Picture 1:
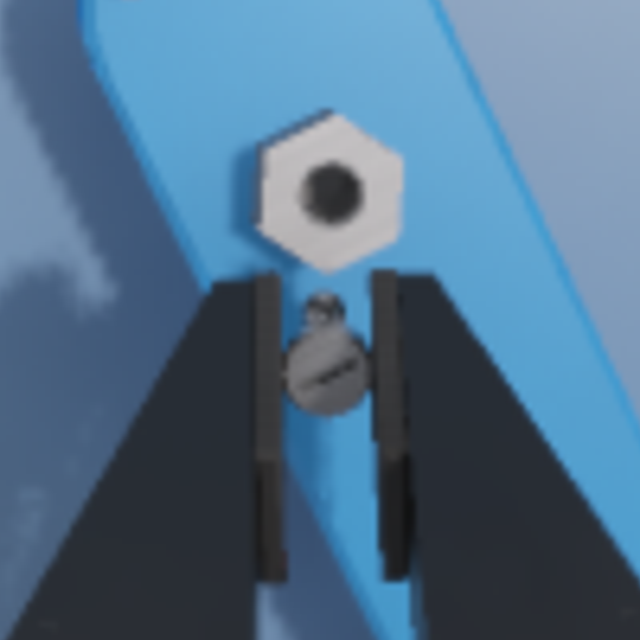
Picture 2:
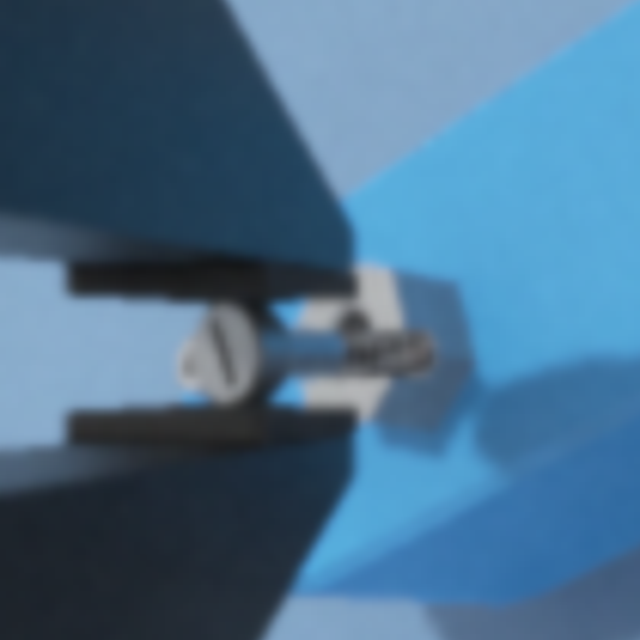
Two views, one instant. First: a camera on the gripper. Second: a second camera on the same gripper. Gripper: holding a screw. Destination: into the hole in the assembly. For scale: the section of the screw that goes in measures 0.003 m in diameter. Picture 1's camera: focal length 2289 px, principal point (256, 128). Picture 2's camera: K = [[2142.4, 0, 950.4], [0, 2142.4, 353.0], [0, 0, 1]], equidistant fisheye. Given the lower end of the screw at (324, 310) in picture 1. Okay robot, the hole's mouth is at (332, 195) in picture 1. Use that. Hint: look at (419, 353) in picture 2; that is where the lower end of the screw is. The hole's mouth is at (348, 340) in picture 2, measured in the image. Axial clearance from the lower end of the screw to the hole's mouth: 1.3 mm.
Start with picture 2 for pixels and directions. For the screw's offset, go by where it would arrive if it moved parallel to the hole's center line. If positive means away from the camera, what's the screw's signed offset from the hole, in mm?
-7.9 mm
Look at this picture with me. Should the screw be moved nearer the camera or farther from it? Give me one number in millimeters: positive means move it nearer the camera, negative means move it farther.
-7.9 mm
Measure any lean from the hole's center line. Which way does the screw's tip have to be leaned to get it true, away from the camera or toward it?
Toward
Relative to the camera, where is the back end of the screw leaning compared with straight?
Toward the camera
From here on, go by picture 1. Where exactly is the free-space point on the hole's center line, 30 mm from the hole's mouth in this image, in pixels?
(403, 258)
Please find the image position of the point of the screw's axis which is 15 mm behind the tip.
(327, 369)
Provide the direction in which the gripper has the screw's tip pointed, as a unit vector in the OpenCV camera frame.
[0.02, -0.16, 0.99]
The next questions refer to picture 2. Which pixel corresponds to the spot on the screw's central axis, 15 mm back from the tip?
(239, 353)
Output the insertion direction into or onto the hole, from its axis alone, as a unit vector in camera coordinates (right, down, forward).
[0.51, 0.12, 0.85]
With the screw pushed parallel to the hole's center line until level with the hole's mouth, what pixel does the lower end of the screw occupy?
(434, 356)
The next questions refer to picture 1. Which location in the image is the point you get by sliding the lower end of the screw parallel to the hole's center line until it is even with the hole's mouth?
(321, 307)
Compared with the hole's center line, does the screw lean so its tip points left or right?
right
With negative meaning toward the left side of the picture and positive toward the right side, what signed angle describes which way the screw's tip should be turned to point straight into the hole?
-7°
